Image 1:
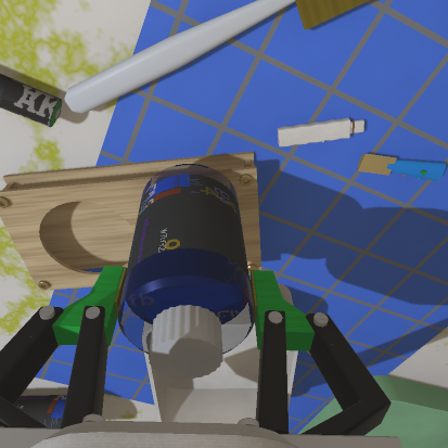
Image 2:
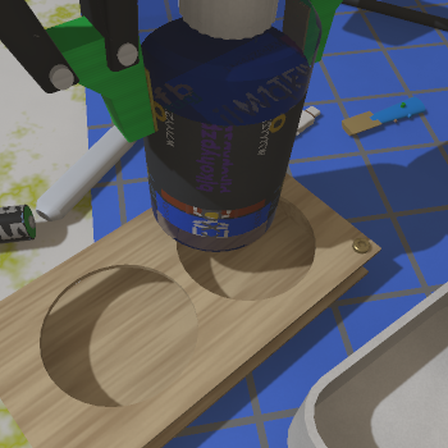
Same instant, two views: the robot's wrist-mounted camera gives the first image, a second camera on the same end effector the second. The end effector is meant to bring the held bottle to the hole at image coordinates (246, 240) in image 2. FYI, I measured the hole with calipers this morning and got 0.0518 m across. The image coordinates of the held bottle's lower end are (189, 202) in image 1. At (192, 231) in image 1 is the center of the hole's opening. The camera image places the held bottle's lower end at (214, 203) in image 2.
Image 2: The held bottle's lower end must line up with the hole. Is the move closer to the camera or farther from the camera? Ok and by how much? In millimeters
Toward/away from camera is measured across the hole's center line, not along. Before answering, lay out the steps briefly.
Image 2: leading end at (214, 203), hole at (246, 240)
Image 1: leading end at (189, 202), hole at (192, 231)
Let g be the gap along the axis, d the offset away from image 2's camera, and s the offset to the right in image 2
s ≈ -12.8 mm
In image 2 it looks 12.6 mm out along the axis: 0.6 g + 0.79 d + 0.05 s = 12.6
In image 1 it looks -14.6 mm out along the axis: 0.64 g - 0.64 d + 0.42 s = -14.6
Solving: g = 1.3 mm, d = 15.7 mm
Answer: 15.7 mm closer
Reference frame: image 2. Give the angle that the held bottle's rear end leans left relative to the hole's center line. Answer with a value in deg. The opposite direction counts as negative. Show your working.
Leading end at (214, 203)
50 mm back along its center line: (222, 87)
If it were straight, that would be at (214, 85)
The difference has a component of 8.3 px right
At about 3.49 px/mm, that's 8.3 / 3.49 = 2.4 mm
Its rear end leans asin(2.4 / 50) = 3° that way, so its leading end points left
Answer: -3
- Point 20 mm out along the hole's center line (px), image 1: (190, 258)
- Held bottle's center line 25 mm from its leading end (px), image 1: (189, 236)
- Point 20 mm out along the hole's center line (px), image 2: (249, 203)
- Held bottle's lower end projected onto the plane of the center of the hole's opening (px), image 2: (214, 206)
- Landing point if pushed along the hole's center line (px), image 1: (190, 200)
